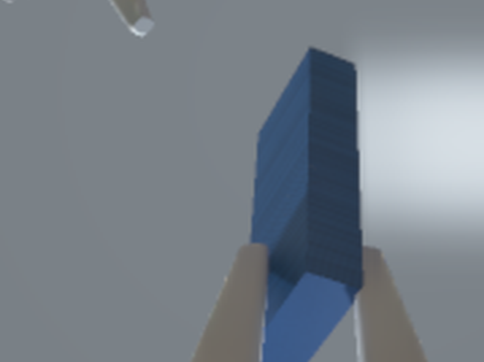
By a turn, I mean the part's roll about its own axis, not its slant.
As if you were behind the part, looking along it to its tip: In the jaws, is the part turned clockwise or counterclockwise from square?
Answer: Clockwise

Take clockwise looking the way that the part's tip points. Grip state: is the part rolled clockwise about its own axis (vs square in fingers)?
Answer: Yes

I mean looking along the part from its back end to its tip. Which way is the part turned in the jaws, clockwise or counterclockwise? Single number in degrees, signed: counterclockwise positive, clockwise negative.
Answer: -24
